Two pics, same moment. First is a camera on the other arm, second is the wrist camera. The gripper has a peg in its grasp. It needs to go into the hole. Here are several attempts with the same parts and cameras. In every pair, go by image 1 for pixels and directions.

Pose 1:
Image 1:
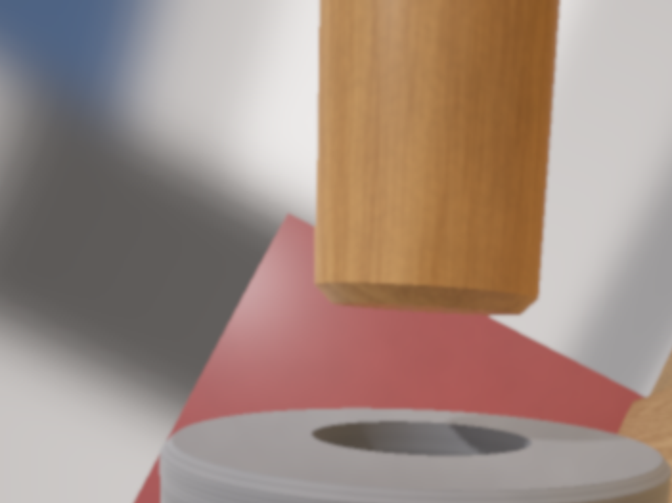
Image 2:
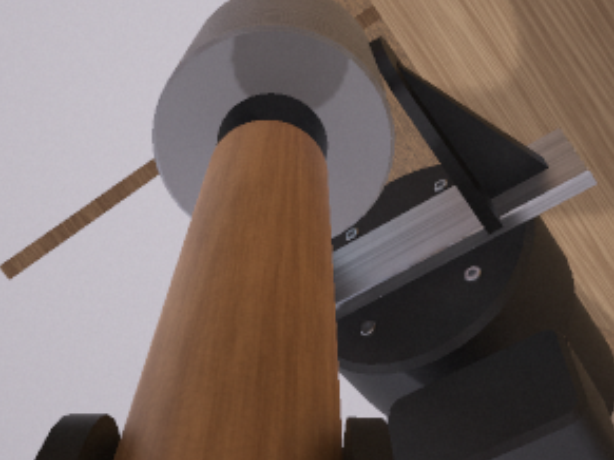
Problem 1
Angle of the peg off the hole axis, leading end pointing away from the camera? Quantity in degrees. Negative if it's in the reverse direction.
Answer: 0
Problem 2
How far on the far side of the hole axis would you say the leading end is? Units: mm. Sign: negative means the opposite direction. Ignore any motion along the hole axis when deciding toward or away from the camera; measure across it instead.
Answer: -0.1
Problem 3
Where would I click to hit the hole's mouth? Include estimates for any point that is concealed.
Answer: (423, 435)
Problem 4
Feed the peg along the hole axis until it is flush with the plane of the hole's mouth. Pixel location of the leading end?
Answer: (422, 436)
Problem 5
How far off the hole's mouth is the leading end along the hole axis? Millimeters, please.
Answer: 13.6 mm

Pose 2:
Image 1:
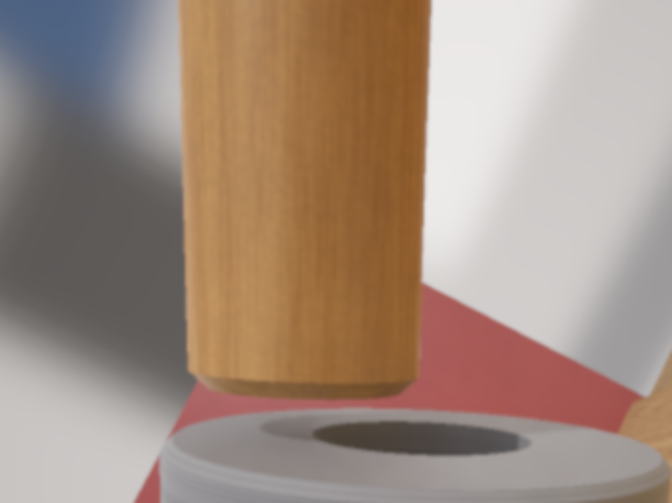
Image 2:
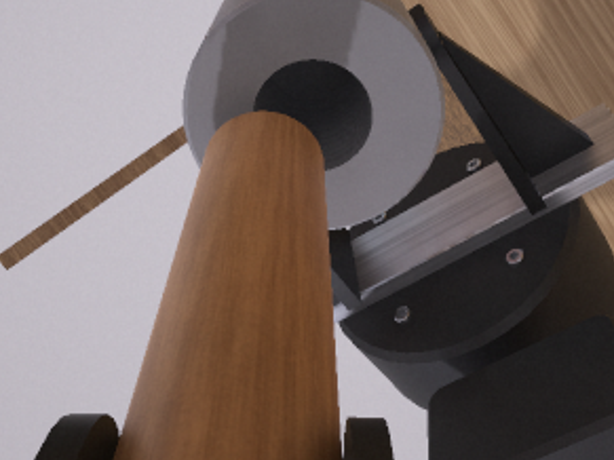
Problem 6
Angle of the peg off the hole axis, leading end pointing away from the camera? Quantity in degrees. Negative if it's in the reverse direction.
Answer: 1
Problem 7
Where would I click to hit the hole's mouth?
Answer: (423, 435)
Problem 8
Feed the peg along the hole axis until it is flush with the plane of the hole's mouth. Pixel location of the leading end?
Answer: (307, 431)
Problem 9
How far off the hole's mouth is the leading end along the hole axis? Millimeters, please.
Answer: 4.6 mm

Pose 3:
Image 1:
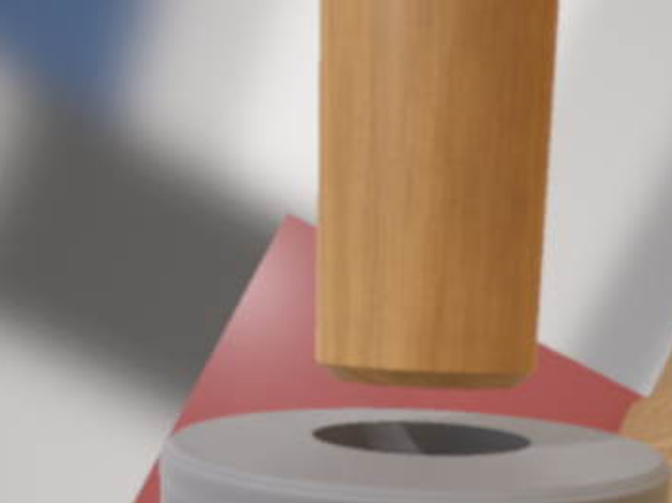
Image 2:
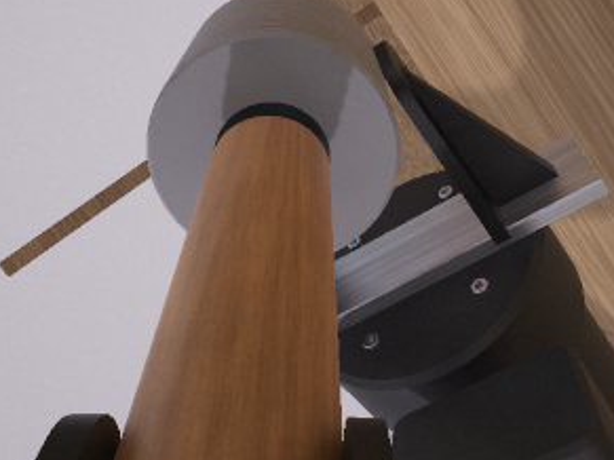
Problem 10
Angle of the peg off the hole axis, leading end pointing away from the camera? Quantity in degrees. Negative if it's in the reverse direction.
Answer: 0
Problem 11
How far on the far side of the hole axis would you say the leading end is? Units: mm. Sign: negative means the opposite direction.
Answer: 0.2
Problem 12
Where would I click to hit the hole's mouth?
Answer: (423, 435)
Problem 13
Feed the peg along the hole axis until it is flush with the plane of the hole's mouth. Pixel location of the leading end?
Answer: (424, 435)
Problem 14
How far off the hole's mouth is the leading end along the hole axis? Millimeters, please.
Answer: 6.0 mm

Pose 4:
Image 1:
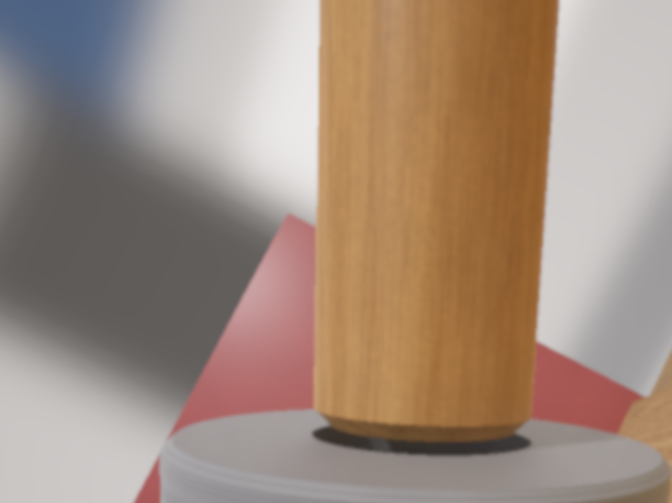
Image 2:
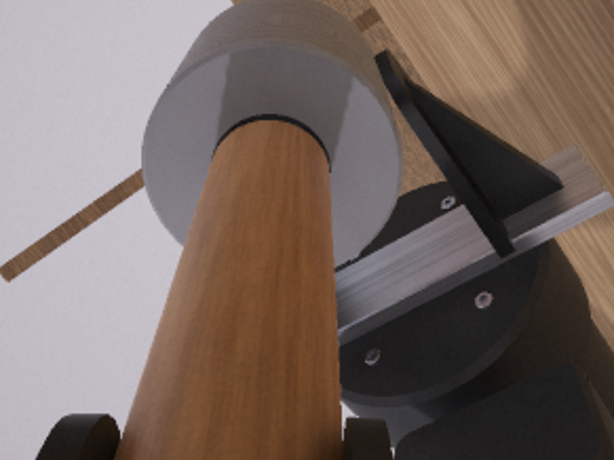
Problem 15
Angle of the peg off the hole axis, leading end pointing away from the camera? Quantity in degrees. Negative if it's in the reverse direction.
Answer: 0
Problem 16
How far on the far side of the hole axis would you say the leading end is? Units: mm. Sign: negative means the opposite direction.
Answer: 0.0
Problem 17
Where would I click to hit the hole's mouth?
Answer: (423, 435)
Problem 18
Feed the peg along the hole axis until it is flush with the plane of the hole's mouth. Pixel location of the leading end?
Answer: (423, 435)
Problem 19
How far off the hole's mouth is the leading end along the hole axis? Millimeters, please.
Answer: 1.0 mm
